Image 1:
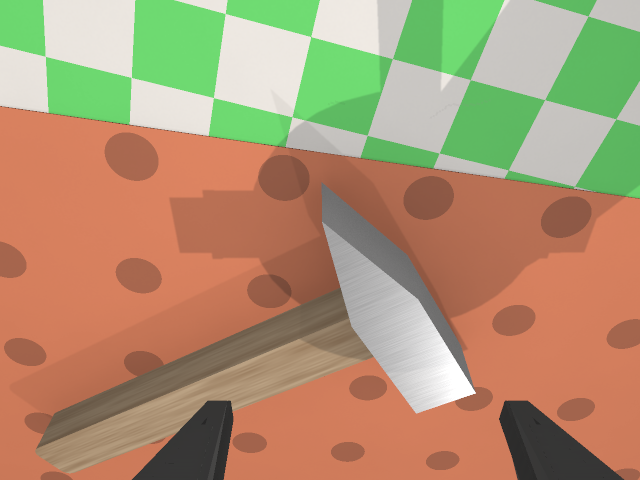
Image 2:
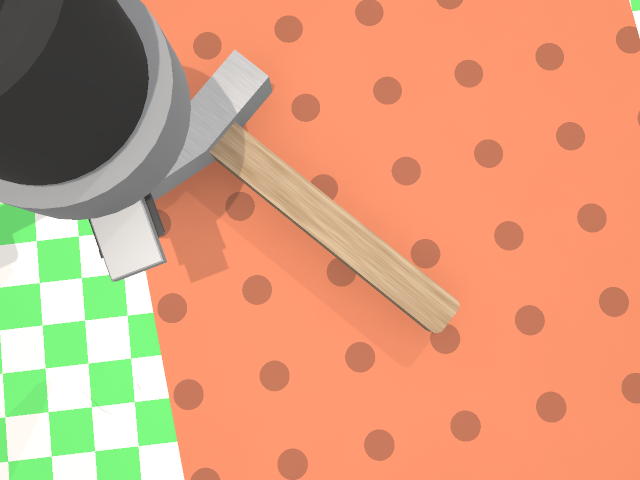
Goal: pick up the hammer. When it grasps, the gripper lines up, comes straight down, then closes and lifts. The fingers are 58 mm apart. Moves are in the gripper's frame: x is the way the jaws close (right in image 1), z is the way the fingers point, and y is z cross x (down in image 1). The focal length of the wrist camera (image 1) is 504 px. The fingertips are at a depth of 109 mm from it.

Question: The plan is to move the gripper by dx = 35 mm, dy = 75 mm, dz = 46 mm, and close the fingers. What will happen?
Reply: The fingers miss it, and close on air.
